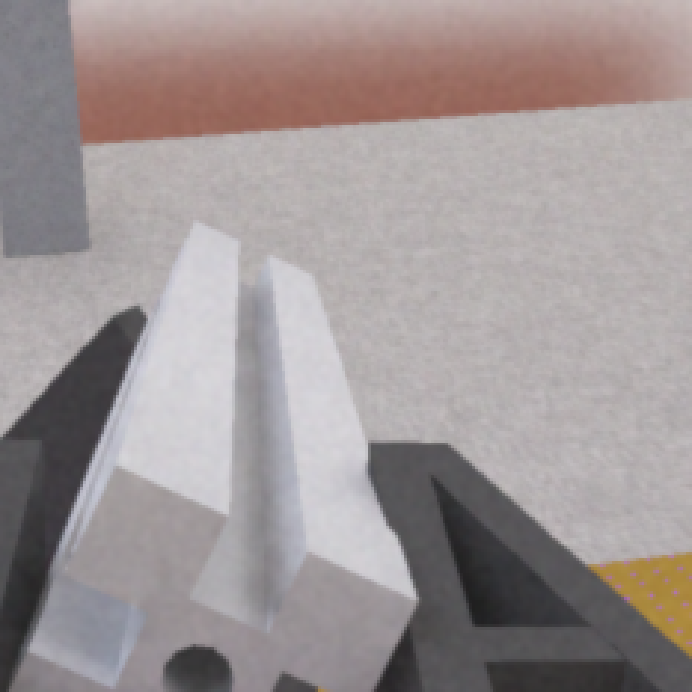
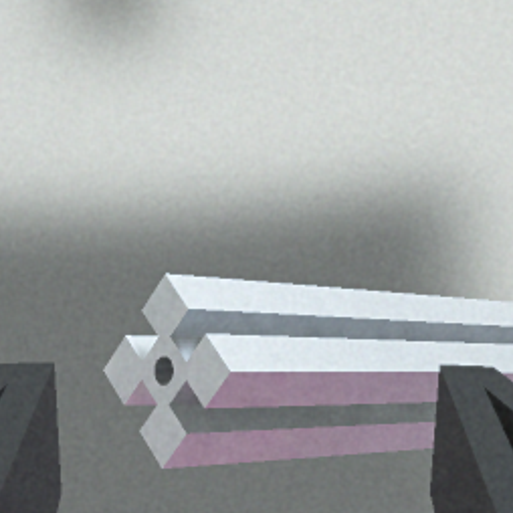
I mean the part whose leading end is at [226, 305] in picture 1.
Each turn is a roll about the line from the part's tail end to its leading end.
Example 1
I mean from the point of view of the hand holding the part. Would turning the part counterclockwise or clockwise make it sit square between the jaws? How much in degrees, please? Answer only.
counterclockwise, 24 deg
